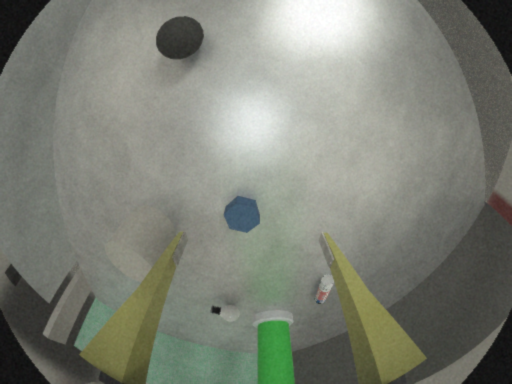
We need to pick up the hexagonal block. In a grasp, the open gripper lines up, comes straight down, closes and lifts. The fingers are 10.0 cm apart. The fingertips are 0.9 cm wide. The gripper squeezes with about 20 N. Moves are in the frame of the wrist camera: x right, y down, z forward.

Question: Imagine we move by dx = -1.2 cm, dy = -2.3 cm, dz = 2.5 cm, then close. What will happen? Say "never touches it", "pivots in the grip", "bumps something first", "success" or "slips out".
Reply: never touches it

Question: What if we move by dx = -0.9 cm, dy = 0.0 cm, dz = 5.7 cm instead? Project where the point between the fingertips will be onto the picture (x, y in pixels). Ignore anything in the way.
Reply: (245, 223)

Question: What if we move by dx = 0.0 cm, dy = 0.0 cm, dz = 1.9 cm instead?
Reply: (253, 232)

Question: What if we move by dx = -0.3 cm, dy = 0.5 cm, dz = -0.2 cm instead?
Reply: (249, 246)

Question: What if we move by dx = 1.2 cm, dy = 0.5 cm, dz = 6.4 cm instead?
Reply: (265, 227)

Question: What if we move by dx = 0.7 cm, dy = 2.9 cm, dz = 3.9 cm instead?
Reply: (260, 256)

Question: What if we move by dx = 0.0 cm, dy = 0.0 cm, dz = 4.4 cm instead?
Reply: (253, 226)
